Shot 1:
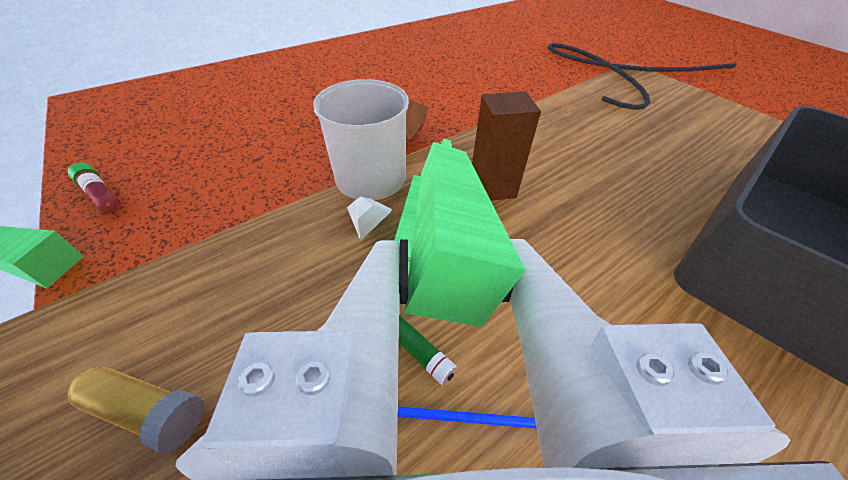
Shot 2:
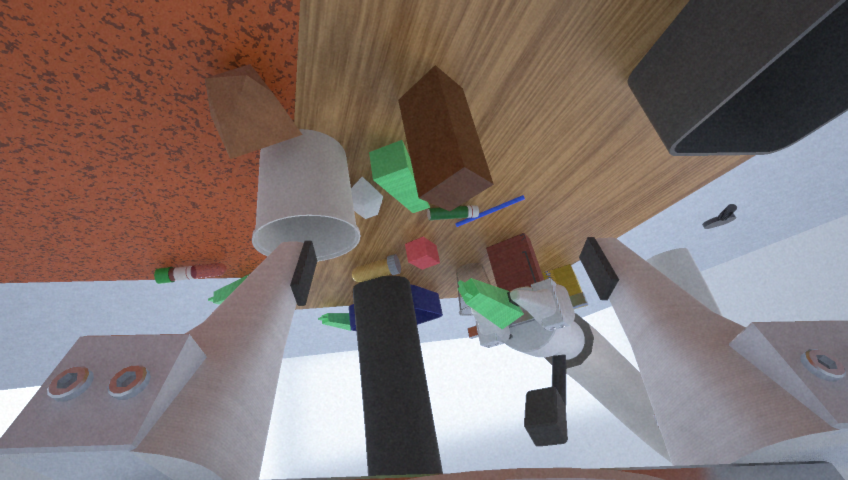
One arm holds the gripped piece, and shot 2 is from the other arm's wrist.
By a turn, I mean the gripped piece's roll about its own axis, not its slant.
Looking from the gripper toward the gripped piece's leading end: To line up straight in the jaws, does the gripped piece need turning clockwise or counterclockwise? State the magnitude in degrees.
counterclockwise, 18.2°
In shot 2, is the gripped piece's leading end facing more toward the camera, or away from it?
toward
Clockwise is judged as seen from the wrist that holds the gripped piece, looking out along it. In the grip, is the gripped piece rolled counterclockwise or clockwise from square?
clockwise
